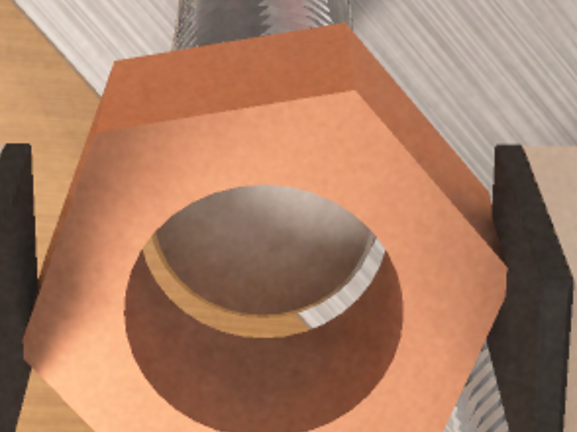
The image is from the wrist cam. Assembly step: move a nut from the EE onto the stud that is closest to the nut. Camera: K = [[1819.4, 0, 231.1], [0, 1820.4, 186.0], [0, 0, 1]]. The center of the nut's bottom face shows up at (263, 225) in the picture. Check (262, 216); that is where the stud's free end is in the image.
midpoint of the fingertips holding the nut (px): (262, 241)
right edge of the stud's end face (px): (371, 216)
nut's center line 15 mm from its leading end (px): (263, 289)
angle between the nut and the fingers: 0°
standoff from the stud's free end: 2.3 mm
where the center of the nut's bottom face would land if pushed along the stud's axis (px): (263, 216)
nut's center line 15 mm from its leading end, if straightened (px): (263, 289)
